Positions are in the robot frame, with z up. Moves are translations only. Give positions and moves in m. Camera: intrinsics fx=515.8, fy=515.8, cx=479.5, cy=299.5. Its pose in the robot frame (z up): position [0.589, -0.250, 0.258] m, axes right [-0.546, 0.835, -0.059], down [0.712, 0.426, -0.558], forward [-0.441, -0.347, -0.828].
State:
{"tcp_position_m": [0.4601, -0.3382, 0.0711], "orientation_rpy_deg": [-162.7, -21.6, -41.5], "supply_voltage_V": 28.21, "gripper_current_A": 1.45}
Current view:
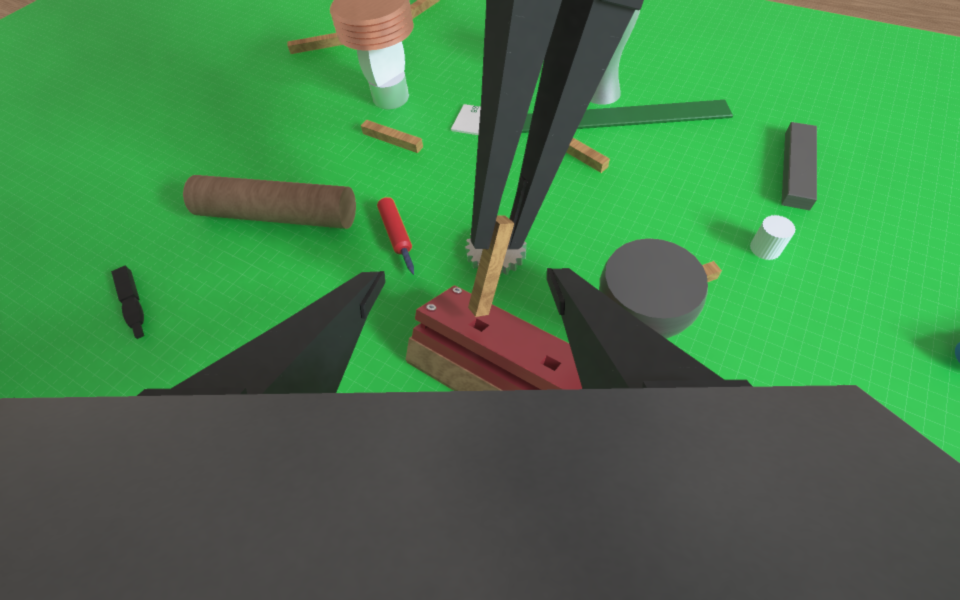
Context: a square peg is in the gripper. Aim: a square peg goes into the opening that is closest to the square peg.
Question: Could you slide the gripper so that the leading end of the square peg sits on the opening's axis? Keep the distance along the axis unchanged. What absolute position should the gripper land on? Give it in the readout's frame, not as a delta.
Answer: [0.4581, -0.3370, 0.0701]

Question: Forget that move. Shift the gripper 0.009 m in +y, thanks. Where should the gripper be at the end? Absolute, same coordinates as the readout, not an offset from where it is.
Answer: [0.4601, -0.3292, 0.0711]
